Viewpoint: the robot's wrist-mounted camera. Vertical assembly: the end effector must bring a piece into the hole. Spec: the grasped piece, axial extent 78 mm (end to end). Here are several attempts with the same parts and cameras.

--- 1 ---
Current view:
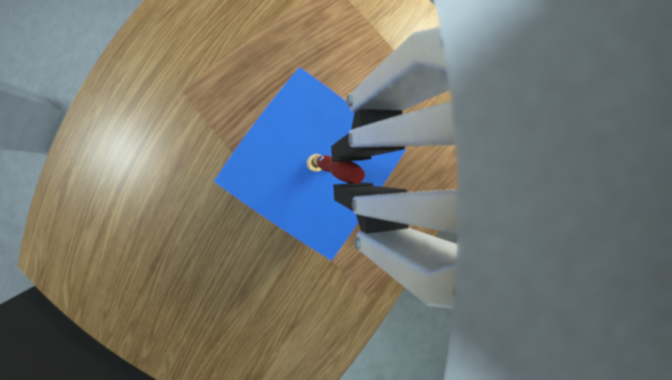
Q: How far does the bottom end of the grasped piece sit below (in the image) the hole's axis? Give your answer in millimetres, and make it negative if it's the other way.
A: -1
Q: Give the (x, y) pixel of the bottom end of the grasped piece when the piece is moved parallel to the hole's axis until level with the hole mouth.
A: (316, 160)
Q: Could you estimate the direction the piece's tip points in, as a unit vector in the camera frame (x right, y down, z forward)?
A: [-0.31, -0.20, 0.93]

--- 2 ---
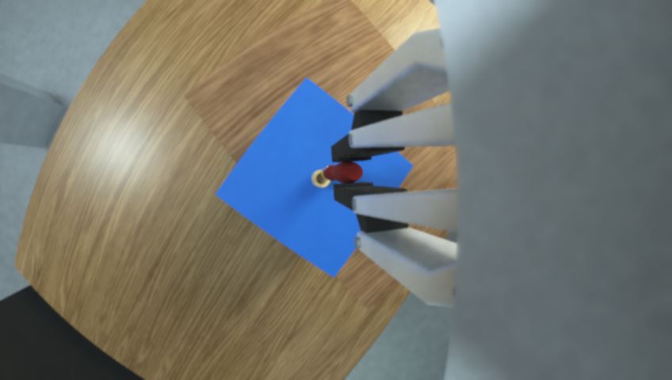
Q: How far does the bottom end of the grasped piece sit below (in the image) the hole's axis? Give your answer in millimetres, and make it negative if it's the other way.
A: -4
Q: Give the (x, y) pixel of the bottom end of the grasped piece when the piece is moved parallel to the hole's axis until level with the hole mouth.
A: (325, 173)
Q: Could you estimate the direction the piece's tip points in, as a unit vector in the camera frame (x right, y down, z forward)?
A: [-0.22, -0.05, 0.97]

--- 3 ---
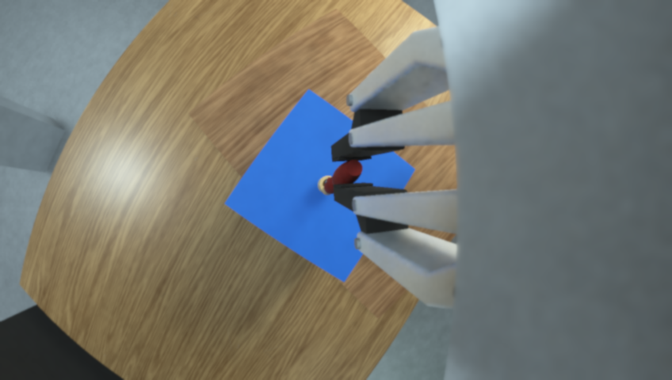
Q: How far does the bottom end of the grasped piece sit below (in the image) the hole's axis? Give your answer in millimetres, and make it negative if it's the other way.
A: 5
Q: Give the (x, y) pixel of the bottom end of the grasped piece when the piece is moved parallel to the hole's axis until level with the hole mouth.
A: (325, 190)
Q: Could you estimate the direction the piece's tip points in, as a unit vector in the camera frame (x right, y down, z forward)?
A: [-0.21, 0.15, 0.97]

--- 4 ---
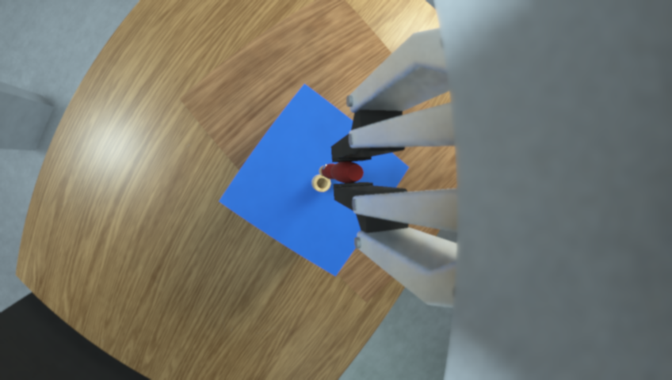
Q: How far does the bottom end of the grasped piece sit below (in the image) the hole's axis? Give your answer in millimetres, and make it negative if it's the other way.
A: -10
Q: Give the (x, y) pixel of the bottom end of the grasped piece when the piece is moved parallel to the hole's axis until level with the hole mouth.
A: (321, 170)
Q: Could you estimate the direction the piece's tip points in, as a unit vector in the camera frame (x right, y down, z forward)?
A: [-0.25, -0.07, 0.97]
